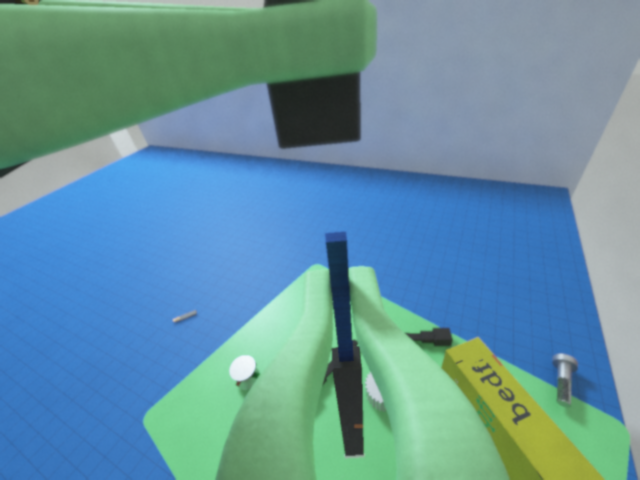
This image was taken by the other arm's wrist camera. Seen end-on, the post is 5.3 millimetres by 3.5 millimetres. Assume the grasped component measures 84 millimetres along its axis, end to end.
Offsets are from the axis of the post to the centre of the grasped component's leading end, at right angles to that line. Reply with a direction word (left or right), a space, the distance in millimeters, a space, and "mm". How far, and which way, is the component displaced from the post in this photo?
left 1.5 mm

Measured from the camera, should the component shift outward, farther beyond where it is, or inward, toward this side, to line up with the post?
Inward

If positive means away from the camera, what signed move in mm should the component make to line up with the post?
-3.6 mm

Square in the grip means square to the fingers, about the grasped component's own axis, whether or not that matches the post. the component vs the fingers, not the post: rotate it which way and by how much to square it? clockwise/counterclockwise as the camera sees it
counterclockwise, 3°
